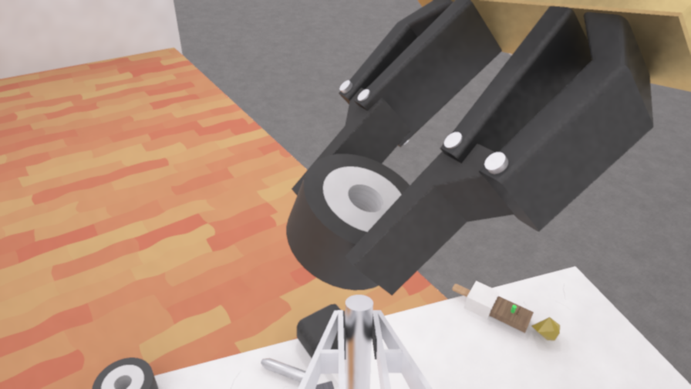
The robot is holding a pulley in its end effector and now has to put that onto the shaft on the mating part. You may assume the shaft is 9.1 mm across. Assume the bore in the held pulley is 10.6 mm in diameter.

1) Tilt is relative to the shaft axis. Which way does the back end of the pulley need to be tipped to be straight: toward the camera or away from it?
The back end needs to be tipped away from the camera.
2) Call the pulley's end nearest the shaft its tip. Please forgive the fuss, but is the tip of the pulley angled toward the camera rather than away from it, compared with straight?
No
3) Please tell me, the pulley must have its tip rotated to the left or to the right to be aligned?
To the right.
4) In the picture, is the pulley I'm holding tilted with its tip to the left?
Yes
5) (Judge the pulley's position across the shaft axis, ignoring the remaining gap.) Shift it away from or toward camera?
Away
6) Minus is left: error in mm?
-5.5 mm
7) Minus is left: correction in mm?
5.5 mm
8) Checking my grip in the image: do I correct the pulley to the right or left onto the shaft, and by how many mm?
Right, 5.5 mm
